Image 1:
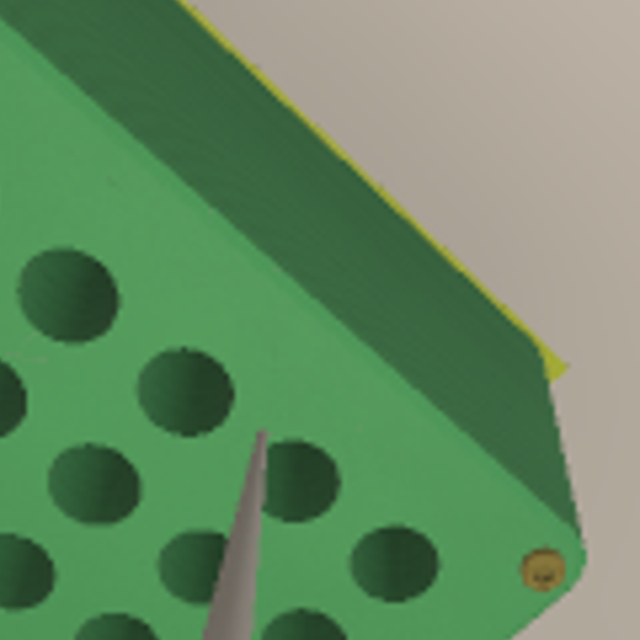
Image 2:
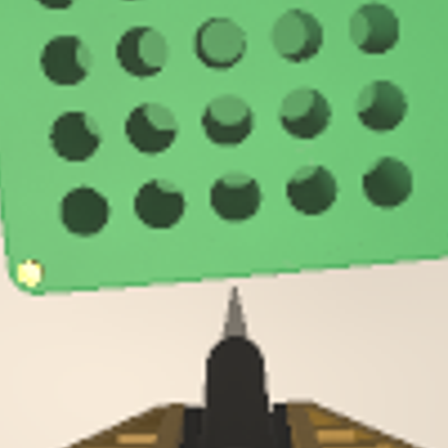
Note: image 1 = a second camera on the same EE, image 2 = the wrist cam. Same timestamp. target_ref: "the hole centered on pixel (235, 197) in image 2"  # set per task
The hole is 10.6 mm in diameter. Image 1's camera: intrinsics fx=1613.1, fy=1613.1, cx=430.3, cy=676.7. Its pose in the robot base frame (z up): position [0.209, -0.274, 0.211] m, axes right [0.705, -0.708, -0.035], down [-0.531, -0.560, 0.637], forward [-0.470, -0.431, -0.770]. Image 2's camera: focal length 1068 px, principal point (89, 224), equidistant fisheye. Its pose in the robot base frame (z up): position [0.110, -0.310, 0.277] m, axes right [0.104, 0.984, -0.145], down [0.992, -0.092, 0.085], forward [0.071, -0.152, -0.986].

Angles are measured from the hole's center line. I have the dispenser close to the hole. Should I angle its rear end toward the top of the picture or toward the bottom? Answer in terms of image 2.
Bottom
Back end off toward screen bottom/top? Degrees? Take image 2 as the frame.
Toward screen top, 2.3°
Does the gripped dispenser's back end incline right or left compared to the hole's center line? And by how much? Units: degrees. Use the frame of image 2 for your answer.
Right, 0.3°
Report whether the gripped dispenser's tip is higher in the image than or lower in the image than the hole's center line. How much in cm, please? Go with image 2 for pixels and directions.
Lower, 1.31 cm
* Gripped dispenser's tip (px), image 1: (262, 433)
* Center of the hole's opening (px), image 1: (185, 393)
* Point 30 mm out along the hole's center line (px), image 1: (157, 532)
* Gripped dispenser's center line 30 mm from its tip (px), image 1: (230, 616)
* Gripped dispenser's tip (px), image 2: (234, 289)
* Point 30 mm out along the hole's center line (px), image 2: (235, 223)
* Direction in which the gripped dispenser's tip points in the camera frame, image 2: [0.13, -0.14, 0.98]
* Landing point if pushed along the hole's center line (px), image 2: (234, 259)
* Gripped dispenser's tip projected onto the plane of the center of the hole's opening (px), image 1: (275, 321)
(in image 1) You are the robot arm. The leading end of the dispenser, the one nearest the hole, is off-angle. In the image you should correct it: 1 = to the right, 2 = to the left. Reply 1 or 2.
2
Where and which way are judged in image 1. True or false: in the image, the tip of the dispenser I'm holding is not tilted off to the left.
True
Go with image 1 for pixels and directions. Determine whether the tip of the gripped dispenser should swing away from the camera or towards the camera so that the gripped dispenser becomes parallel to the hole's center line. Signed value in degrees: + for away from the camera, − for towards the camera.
+1.6
